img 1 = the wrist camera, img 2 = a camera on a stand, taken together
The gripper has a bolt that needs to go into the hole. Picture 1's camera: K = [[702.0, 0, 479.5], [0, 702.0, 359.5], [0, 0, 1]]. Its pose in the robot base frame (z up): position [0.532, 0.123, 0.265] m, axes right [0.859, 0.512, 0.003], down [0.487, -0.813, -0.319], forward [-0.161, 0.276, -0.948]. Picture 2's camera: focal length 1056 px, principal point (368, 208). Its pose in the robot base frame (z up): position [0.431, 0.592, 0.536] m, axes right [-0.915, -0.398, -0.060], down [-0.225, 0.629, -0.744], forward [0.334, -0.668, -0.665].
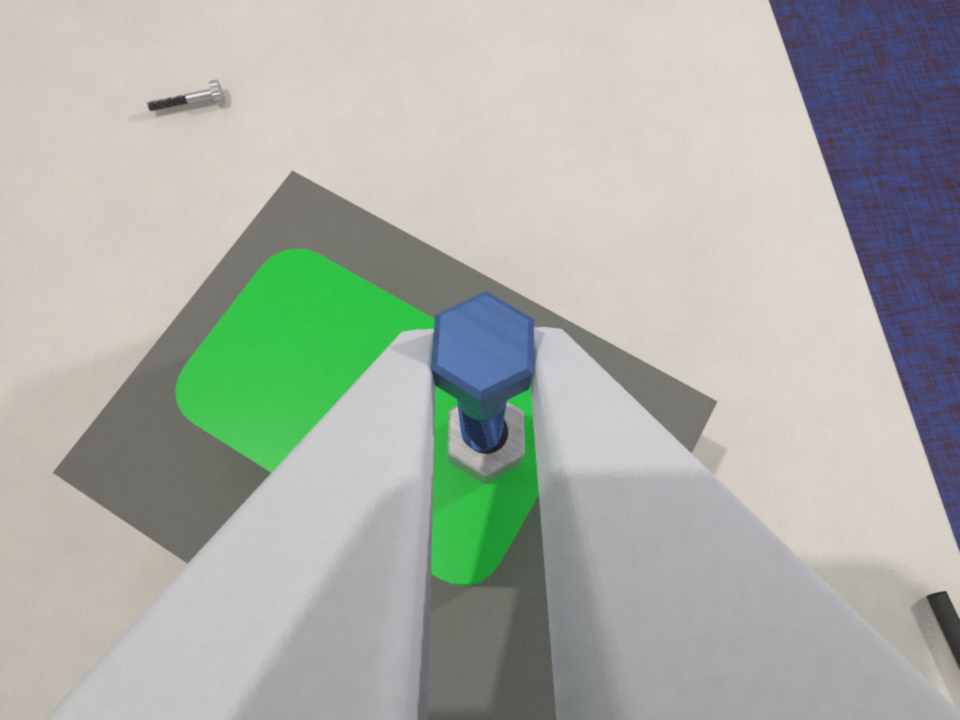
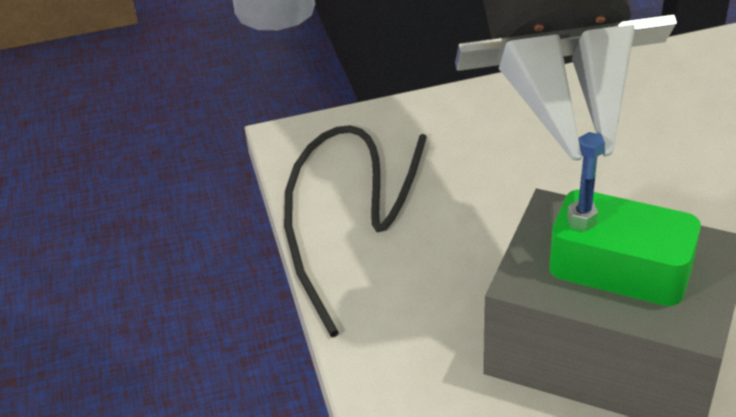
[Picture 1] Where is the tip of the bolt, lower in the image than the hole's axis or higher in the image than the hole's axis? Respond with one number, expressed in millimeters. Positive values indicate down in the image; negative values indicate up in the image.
-0.1
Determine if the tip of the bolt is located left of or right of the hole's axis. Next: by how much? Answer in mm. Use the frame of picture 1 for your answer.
left, 0.9 mm
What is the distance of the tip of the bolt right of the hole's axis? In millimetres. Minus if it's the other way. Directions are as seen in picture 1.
-0.9
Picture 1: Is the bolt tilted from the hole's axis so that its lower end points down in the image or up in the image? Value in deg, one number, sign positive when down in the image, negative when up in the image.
0
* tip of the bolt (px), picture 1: (481, 431)
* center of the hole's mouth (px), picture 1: (486, 431)
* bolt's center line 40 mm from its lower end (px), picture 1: (482, 365)
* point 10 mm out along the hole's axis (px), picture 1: (486, 419)
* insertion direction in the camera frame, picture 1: [0.00, 0.32, 0.95]
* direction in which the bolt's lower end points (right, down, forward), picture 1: [0.00, 0.32, 0.95]
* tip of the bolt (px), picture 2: (584, 208)
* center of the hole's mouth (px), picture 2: (583, 208)
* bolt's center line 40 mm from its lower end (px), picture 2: (590, 152)
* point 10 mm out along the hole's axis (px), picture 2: (584, 195)
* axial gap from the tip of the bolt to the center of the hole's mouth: 0.1 mm
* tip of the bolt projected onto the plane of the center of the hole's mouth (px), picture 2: (584, 208)
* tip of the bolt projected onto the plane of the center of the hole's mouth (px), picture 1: (481, 431)
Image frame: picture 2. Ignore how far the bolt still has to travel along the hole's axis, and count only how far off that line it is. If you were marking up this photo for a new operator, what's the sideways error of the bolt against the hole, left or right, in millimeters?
Right, 0.9 mm
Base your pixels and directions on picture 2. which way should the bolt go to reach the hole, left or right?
left
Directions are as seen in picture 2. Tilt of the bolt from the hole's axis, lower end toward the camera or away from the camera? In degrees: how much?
0°
